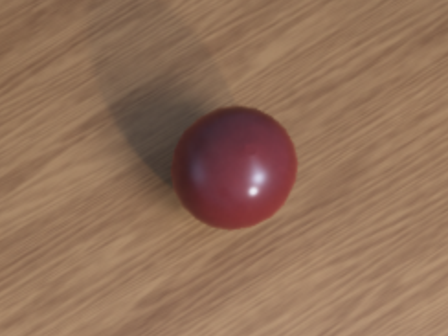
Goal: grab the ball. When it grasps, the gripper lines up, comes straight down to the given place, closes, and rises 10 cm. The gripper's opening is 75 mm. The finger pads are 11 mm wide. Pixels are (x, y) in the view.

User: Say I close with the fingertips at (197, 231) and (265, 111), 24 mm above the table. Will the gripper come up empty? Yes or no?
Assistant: No
